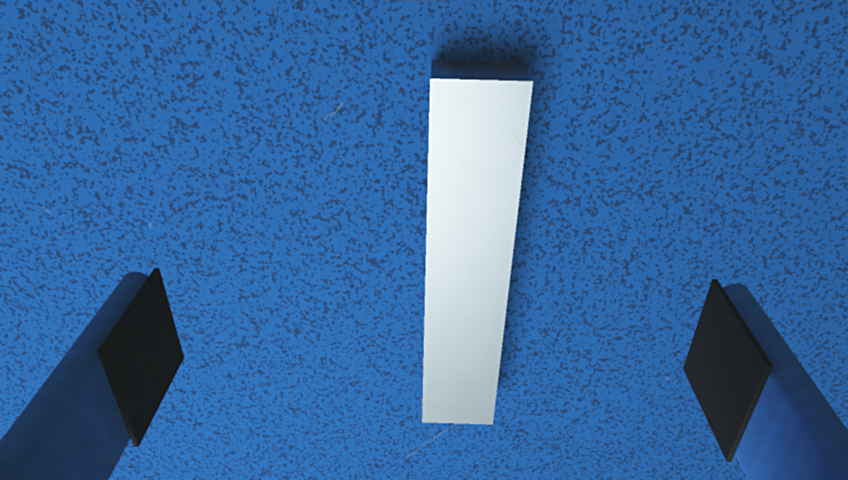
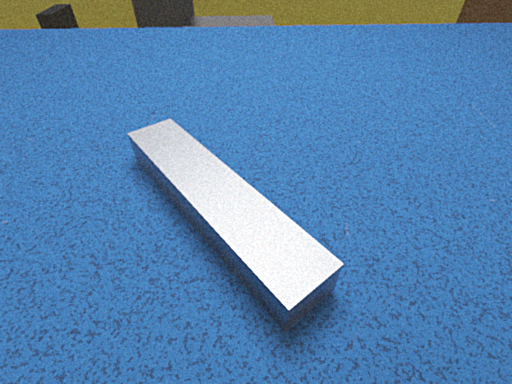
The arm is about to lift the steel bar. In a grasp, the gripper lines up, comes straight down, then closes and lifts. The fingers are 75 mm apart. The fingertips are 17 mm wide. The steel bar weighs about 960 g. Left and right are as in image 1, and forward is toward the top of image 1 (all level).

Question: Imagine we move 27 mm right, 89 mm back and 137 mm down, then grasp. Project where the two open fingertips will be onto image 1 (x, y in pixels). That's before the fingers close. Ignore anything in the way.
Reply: [409, 270] and [591, 274]

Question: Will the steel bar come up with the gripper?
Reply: Yes.

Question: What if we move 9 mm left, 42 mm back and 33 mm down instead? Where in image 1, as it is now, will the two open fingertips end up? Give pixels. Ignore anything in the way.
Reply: [227, 364] and [557, 372]

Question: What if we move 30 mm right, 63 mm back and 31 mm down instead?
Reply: [402, 435] and [713, 443]

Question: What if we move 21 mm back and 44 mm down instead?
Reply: [266, 261] and [603, 268]

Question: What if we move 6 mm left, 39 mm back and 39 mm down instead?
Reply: [247, 336] and [570, 343]
